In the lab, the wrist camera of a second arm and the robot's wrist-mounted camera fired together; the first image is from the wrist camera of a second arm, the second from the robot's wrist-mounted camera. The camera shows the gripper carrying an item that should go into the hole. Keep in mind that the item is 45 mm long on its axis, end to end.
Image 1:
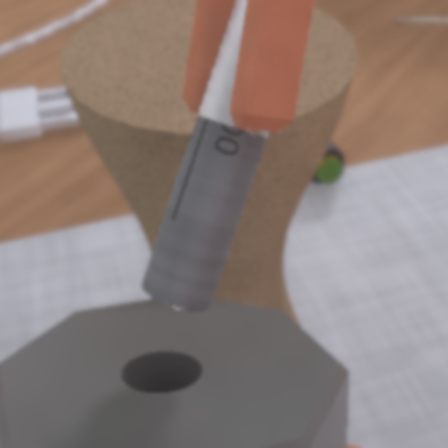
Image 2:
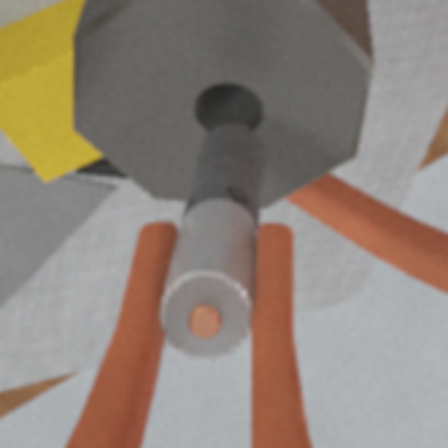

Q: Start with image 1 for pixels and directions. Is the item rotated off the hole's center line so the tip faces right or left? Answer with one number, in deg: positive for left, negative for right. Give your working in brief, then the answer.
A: Tip at [174, 298]
20 mm back along its center line: [218, 167]
If it were straight, that would be at [172, 163]
The difference has a component of 47.4 px right
At about 7.07 px/mm, that's 47.4 / 7.07 = 6.7 mm
Its back end leans asin(6.7 / 20) = 20° that way, so its tip points left
So: 20
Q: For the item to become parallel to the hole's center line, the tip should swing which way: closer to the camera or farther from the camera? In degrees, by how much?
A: 8° farther
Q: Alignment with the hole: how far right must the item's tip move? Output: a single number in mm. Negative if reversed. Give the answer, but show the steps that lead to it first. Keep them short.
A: Tip at [174, 298], hole at [162, 371]
Gap along the axis ≈ 11.7 mm
Pushed straight in, it lands at [176, 372]
Its miss has a component of 14.2 px right
Scale that way ≈ 6.79 px/mm
Offset = 14.2 / 6.79 = 2.1 mm
So: -2.1
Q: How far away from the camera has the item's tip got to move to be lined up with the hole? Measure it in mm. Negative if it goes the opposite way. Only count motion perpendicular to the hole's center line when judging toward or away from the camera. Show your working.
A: Image 1: tip at [174, 298], hole at [162, 371]
Image 2: tip at [231, 153], hole at [228, 110]
Let g be the gap along the axis, d the offset away from image 1's camera, and s the offset to the right in image 1
s ≈ 2.1 mm
In image 1 it looks 9.9 mm out along the axis: 0.87 g + 0.49 d - 0.01 s = 9.9
In image 2 it looks 1.2 mm across the axis (right is positive): -0.96 d + 0.29 s = 1.2
Solving: g = 11.8 mm, d = -0.6 mm
So: 0.6
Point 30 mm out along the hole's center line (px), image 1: [157, 174]
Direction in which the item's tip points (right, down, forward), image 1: [-0.32, 0.95, 0.01]
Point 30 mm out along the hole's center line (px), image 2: [214, 258]
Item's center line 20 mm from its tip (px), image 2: [222, 214]
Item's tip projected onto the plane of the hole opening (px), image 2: [236, 103]
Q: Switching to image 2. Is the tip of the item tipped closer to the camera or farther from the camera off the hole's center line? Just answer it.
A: Farther
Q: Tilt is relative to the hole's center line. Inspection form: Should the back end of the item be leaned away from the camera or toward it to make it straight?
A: The back end should be leaned 21° away from the camera.
